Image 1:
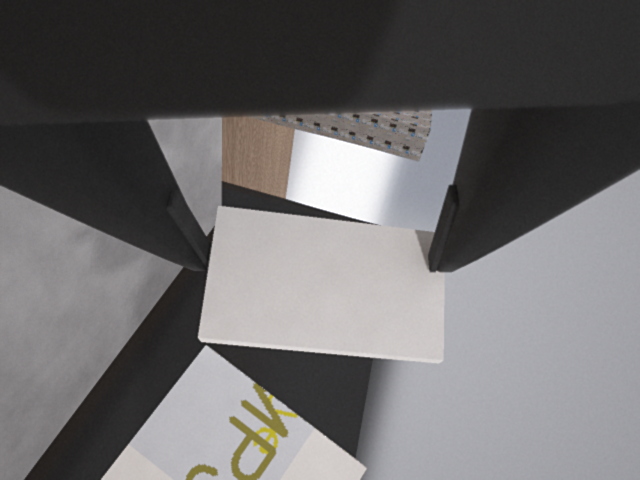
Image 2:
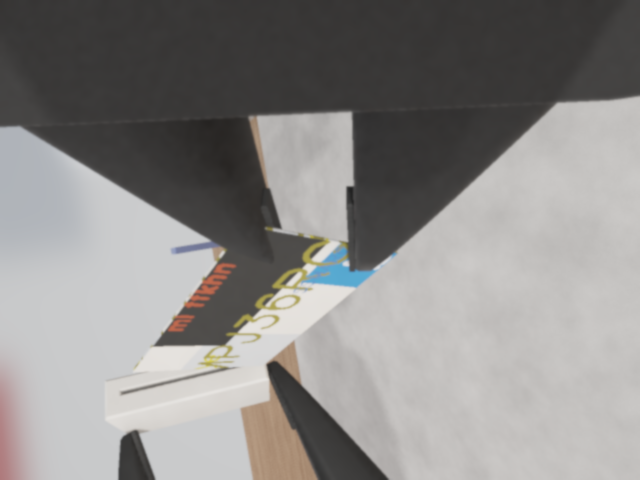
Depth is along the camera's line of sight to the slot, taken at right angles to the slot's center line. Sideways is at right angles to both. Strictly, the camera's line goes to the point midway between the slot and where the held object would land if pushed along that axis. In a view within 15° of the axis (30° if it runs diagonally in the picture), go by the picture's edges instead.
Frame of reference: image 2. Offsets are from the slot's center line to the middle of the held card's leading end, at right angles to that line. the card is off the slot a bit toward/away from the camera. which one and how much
toward, 5.0 mm
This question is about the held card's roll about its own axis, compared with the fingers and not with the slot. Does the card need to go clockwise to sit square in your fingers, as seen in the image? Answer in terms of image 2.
Yes
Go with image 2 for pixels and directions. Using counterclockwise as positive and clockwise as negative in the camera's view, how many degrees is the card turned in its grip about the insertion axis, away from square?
+24°
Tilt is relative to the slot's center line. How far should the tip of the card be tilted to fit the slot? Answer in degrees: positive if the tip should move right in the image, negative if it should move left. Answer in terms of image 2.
+30°
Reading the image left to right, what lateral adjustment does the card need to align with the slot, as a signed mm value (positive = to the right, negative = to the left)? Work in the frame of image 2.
-6.5 mm
